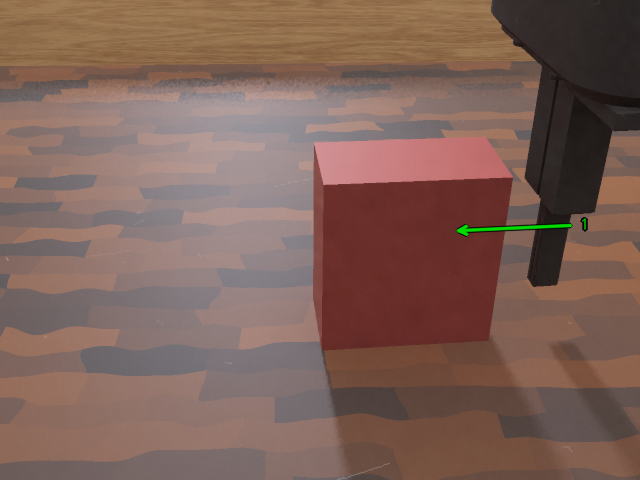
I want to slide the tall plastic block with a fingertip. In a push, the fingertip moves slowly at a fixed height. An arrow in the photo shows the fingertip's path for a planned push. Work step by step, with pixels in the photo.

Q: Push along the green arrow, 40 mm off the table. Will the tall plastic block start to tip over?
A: Center of mass: (403, 243)
Path: (570, 225) to (458, 230)
The push is 40 mm up, and the edge of the base is 32 mm past the center of mass.
Tipping takes table friction over about 0.8, and most tables have less.
Answer: No
